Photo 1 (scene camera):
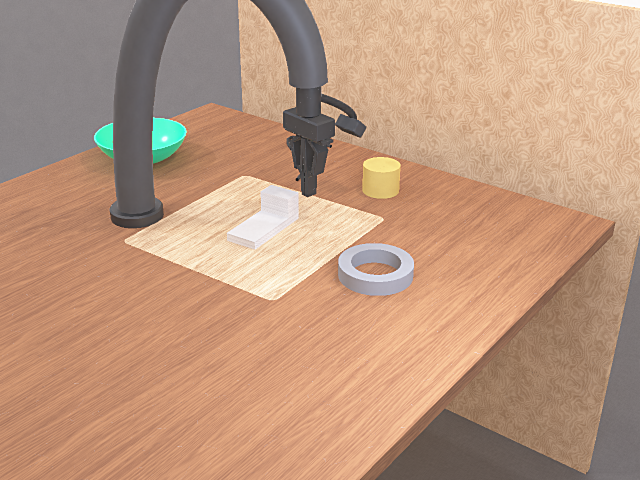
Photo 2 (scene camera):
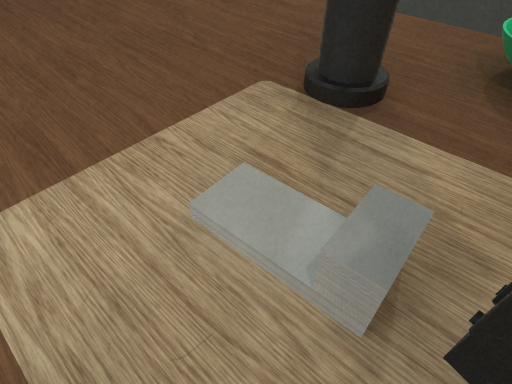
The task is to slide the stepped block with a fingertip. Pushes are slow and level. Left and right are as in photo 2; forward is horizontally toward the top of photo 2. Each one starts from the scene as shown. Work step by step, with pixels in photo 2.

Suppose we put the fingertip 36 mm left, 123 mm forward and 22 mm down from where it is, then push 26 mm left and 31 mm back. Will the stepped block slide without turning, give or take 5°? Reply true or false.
Center of mass: (317, 239)
Path: (330, 192) to (299, 225)
Looking along the push, its line passes 18 mm right of the center of mass.
Pushing on the right turns it counterclockwise.
Answer: false

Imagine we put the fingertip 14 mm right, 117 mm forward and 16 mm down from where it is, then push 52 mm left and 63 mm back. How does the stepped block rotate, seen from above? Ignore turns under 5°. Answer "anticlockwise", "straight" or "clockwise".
Center of mass: (317, 239)
Path: (404, 193) to (348, 272)
Looking along the push, its line passes 24 mm left of the center of mass.
Pushing on the left turns it clockwise.
Answer: clockwise
